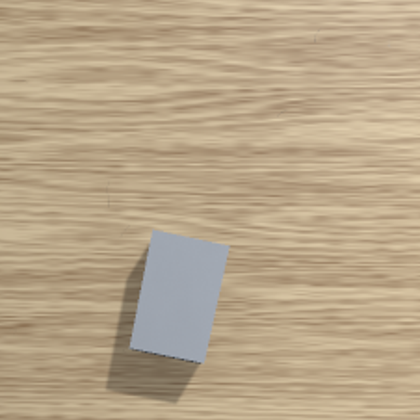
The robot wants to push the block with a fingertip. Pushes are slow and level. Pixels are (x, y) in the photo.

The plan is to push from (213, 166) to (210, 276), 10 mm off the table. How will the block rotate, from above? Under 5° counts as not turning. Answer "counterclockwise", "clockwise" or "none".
clockwise
